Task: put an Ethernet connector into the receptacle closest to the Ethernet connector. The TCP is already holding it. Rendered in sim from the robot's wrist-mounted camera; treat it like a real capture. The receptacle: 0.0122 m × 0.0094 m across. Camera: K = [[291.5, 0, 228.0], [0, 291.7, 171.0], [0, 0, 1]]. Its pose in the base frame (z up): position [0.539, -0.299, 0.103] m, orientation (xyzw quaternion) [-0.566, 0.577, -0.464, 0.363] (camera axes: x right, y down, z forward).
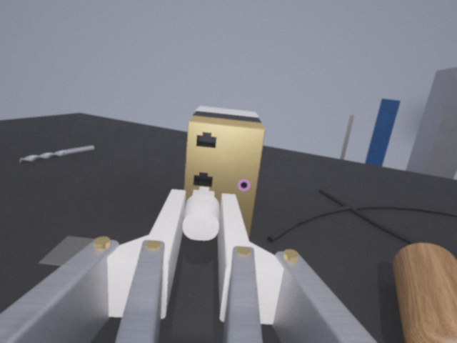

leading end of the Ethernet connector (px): [203, 195]
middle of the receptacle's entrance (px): [203, 181]
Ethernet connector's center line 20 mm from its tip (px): [202, 211]
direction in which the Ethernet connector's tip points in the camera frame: [-0.05, -0.32, 0.95]
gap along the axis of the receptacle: 23.7 mm
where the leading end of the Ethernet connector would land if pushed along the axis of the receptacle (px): [206, 181]
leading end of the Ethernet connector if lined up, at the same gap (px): [199, 195]
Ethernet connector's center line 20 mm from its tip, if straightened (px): [200, 211]
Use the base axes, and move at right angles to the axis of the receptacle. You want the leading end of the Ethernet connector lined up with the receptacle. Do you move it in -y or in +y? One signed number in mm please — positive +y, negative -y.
+2.3
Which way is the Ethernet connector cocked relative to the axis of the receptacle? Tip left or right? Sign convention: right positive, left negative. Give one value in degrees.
-3
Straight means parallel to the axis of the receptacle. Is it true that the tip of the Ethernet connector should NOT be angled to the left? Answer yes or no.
yes
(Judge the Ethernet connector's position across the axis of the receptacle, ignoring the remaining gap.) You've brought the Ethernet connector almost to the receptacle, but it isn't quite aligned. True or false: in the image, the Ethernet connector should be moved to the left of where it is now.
True
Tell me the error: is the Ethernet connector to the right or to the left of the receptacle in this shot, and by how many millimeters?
To the right, 2.3 millimeters
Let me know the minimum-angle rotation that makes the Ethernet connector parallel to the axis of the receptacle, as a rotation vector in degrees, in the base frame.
[0, 0, -3]
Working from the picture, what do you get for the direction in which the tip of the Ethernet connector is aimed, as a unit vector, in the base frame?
[1.00, -0.05, 0.00]
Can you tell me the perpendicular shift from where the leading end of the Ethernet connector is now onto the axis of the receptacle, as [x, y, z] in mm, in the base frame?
[0.2, 2.3, 0.1]
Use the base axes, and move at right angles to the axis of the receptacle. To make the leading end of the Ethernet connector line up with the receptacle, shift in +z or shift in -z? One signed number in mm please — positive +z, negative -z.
+0.1
